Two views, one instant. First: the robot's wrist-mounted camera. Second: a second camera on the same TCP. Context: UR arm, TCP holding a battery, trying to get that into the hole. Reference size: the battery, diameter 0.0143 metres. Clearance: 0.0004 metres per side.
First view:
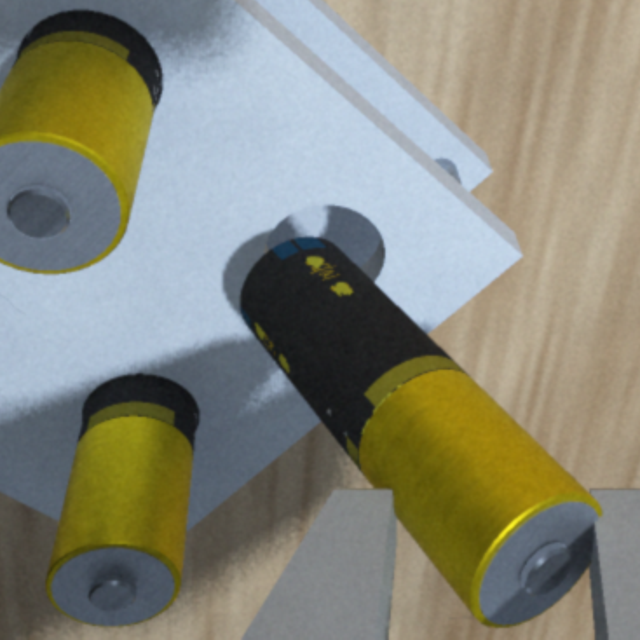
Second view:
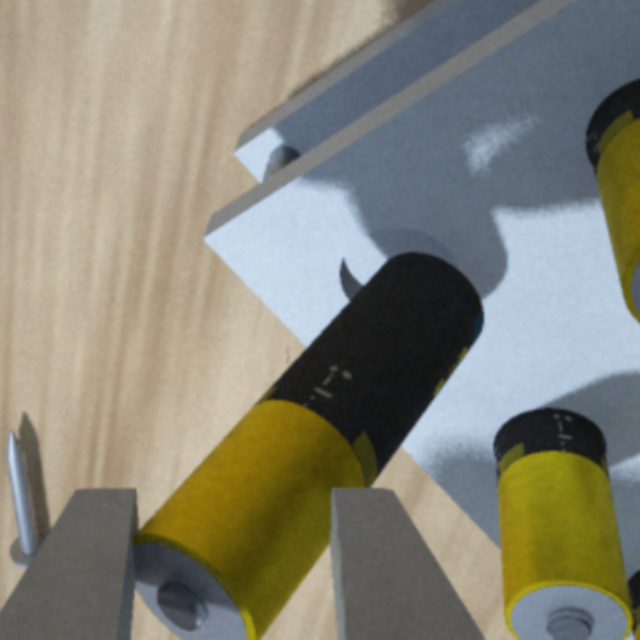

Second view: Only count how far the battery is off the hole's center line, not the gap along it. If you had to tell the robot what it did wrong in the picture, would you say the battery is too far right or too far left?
I'd say it's too far right.
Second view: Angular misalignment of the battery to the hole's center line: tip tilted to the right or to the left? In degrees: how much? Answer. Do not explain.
right, 24.2 deg
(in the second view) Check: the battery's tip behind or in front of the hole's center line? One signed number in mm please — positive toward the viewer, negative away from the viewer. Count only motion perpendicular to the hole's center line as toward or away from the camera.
0
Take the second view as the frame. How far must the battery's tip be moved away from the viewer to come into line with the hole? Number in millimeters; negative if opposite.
0
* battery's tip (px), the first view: [294, 288]
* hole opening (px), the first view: [325, 256]
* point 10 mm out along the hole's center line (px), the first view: [328, 303]
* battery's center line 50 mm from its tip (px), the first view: [542, 564]
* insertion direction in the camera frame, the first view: [-0.17, -0.53, 0.83]
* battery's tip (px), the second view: [429, 301]
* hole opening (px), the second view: [398, 277]
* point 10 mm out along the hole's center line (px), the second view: [395, 327]
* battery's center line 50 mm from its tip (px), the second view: [185, 600]
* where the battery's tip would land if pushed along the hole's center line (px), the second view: [430, 276]
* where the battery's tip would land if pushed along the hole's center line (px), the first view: [294, 263]
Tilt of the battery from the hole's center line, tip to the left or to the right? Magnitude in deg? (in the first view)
left, 24.0 deg
